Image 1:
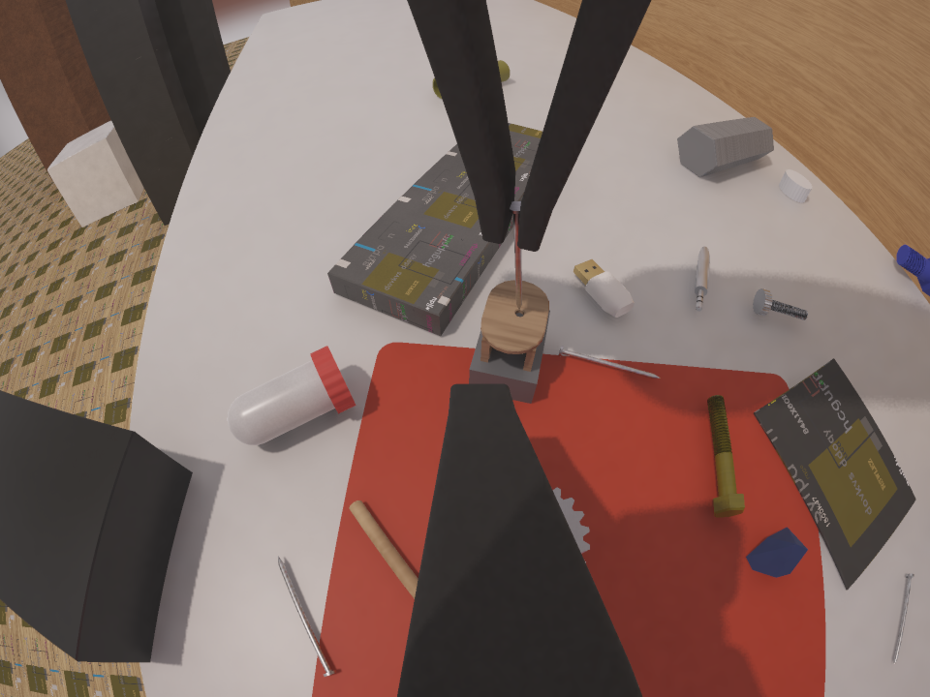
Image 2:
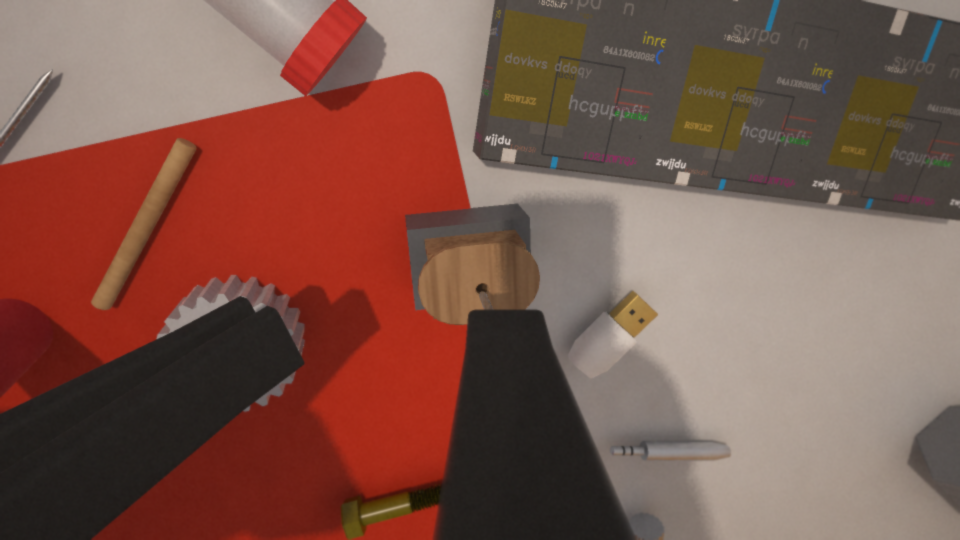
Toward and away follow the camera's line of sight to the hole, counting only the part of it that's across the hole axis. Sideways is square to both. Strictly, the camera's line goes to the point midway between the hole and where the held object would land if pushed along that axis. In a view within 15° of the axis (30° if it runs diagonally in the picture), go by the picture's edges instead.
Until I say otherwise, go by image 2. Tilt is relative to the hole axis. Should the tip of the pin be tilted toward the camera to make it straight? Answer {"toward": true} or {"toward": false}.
{"toward": true}
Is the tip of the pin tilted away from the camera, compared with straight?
Yes
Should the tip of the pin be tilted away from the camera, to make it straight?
No
